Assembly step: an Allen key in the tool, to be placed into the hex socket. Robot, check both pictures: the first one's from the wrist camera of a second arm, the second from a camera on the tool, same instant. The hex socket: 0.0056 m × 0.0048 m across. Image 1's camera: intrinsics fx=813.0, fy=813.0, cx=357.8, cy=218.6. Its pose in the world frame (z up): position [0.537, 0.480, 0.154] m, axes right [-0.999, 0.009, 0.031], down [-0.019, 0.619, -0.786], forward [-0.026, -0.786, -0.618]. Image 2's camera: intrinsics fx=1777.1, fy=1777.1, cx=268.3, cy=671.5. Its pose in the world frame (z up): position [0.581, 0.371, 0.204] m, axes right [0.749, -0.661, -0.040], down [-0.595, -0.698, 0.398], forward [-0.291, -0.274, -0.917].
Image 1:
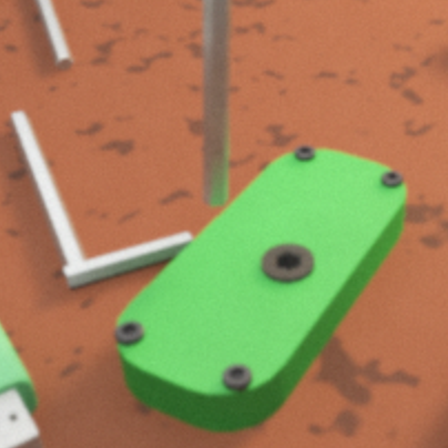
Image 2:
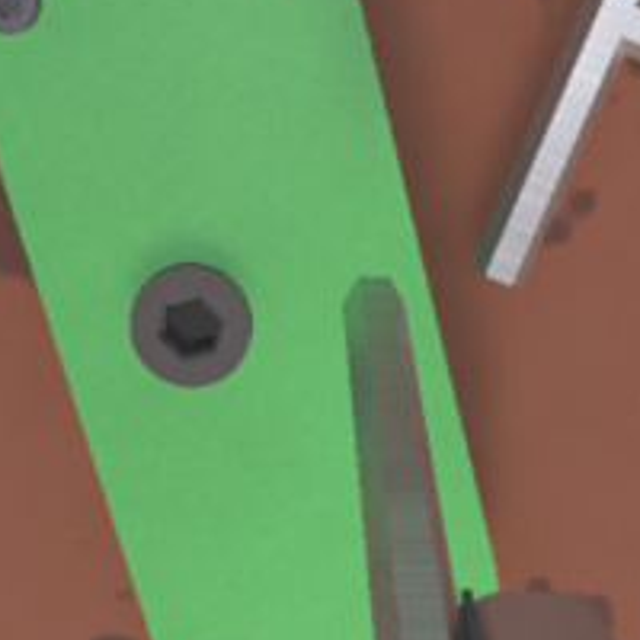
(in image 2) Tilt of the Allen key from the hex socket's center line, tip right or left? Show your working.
Tip at [373, 302]
50 mm back along its center line: [411, 586]
If it were straight, that would be at [384, 476]
The difference has a component of 30.6 px right
At about 16.61 px/mm, that's 30.6 / 16.61 = 1.8 mm
Its rear end leans asin(1.8 / 50) = 2° that way, so its tip points left
So: Left
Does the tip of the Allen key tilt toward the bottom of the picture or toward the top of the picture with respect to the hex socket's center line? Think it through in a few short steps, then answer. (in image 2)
Tip at [373, 302]
50 mm back along its center line: [411, 586]
If it were straight, that would be at [384, 476]
The difference has a component of 112.9 px toward the bottom of the picture
At about 15.74 px/mm, that's 112.9 / 15.74 = 7.2 mm
Its rear end leans asin(7.2 / 50) = 8° that way, so its tip points toward the top of the picture
So: Up
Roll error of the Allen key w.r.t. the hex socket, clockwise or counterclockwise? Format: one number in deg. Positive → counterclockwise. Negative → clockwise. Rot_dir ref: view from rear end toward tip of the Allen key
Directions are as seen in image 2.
-15
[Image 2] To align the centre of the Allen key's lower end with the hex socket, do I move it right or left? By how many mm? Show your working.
Tip at [373, 302], hex socket at [190, 327]
Gap along the axis ≈ 9.0 mm
Pushed straight in, it lands at [371, 281]
Its miss has a component of 181.2 px right
Scale that way ≈ 11.05 px/mm
Offset = 181.2 / 11.05 = 16.4 mm
So: Left, 16.4 mm
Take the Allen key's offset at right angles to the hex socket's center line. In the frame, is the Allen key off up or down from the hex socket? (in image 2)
up
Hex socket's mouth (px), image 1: [287, 260]
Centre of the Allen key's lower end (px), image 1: [215, 201]
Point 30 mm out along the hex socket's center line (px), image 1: [284, 136]
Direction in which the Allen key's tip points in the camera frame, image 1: [-0.10, 0.86, 0.51]
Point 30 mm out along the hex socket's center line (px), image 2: [158, 415]
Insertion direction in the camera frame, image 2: [0.04, -0.40, 0.92]
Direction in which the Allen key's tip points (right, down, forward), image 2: [0.00, -0.53, 0.85]
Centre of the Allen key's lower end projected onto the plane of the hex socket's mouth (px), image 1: [218, 235]
